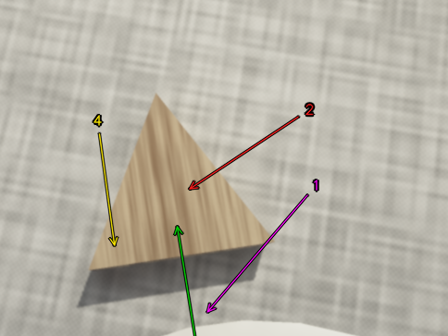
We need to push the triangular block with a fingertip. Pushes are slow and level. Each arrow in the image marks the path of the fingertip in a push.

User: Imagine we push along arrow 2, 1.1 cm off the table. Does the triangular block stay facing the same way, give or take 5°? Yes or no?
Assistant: Yes
